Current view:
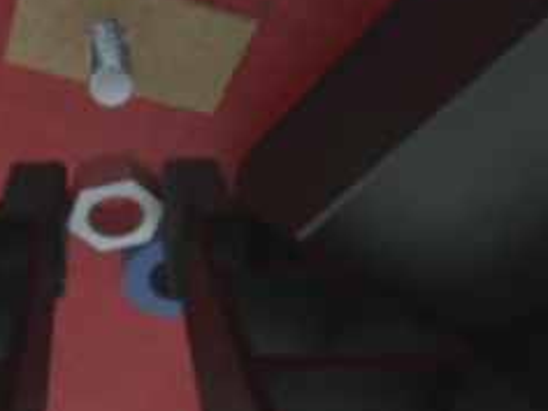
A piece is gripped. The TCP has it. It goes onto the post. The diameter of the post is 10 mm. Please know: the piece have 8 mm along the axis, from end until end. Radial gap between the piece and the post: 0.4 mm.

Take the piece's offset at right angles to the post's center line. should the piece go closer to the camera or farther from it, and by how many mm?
closer to the camera, 7 mm
